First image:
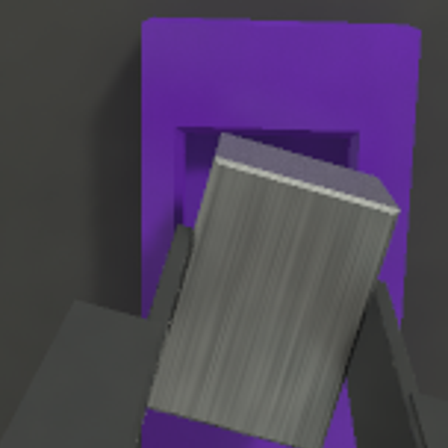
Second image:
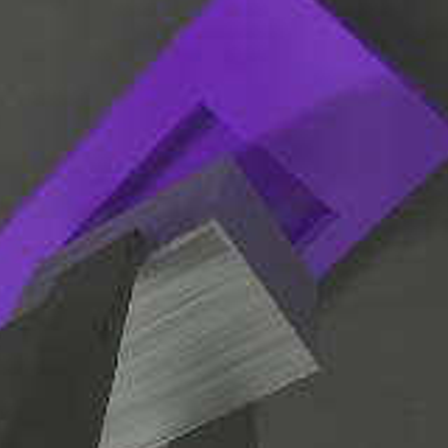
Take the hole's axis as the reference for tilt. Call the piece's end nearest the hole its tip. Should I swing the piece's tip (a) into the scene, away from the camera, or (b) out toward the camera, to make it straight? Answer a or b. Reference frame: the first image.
b
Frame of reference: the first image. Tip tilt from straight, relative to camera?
3° away from the camera.
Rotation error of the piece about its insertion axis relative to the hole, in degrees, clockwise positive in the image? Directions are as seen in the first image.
+15
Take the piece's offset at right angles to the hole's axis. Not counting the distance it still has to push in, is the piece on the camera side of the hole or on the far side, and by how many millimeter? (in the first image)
On the camera side, 1.4 mm.
